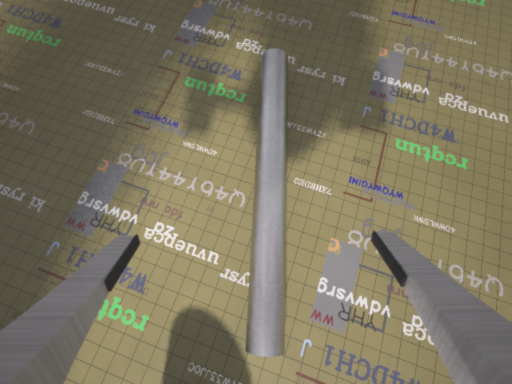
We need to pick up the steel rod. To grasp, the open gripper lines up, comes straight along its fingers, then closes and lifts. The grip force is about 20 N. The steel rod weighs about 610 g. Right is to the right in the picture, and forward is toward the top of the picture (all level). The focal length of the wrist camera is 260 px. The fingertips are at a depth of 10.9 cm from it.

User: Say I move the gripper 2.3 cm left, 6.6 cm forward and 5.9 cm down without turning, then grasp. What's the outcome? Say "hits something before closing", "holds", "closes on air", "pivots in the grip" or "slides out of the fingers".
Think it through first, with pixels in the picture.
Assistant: Open fingertips: (156, 157) and (292, 155)
Their height above the table: 0.8 cm
Way in: clear.
The fingers overlap it by 2.2 cm from their tips.
Width at the pads: 2.1 cm
Once gripped, the pads press on it head-on.
Weight: about 610 g
Center of mass: (270, 178)
The pads can hold that.
Answer: holds

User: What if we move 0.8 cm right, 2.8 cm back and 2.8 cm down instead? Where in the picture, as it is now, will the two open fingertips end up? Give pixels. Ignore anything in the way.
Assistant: (172, 304) and (370, 301)
